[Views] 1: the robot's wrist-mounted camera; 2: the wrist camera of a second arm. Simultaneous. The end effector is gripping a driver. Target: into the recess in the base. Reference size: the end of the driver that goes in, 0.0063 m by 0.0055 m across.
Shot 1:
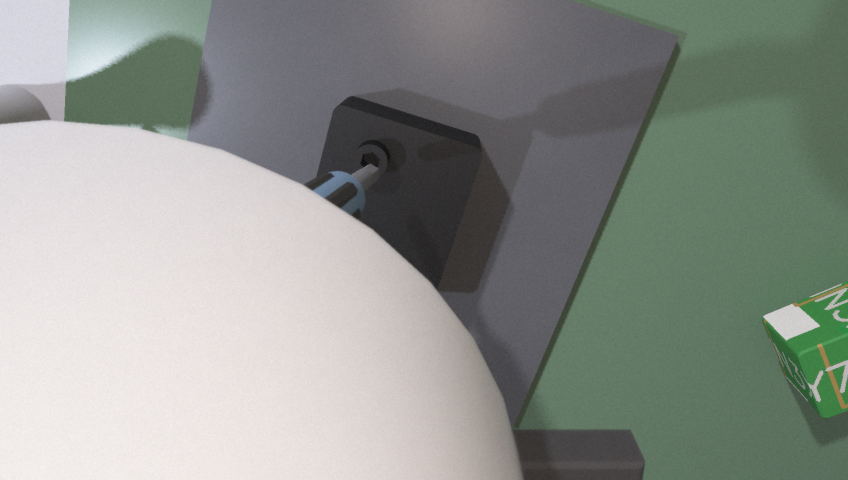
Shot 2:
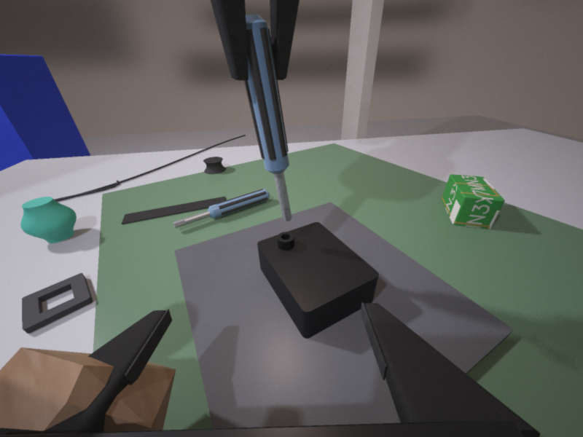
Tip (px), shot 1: [371, 173]
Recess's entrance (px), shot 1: [370, 161]
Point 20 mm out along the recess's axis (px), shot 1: [362, 176]
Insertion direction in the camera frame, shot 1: [0.05, -0.34, 0.94]
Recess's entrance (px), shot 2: [285, 236]
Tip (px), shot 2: [287, 219]
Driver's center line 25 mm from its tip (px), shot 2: [281, 186]
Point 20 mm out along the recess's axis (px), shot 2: [284, 212]
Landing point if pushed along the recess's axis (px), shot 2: [288, 235]
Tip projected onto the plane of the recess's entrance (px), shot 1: [375, 163]
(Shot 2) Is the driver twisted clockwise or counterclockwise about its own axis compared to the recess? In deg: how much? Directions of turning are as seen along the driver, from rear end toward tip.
Counterclockwise, 17°
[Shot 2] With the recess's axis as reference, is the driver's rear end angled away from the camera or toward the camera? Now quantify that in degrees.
Toward, 1°
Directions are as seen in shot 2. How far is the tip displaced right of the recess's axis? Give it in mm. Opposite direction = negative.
1.8
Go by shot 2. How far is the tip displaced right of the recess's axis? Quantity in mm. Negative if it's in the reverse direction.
1.8
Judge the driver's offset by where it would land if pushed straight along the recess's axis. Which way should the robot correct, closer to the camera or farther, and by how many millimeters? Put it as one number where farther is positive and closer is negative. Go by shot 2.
-0.9 mm
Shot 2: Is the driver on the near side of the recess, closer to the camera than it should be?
No
